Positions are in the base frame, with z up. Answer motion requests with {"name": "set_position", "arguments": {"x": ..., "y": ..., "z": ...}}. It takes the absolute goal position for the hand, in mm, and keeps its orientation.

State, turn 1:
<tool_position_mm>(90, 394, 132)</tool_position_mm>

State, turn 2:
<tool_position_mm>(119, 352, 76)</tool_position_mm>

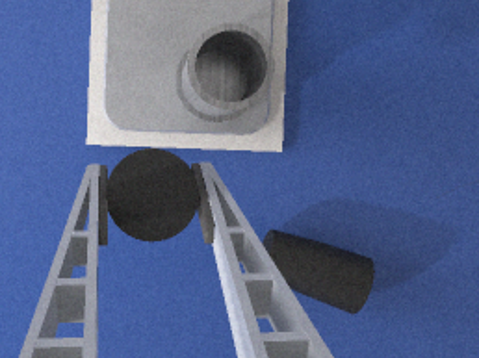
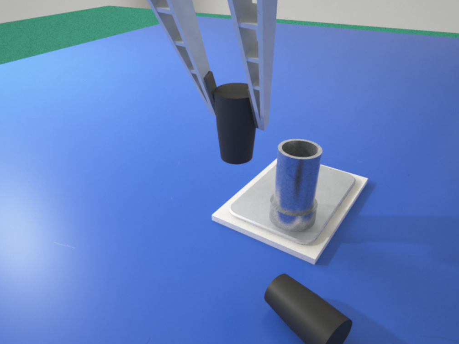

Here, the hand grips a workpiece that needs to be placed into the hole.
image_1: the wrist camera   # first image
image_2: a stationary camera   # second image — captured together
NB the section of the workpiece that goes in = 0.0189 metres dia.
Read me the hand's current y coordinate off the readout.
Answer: 352
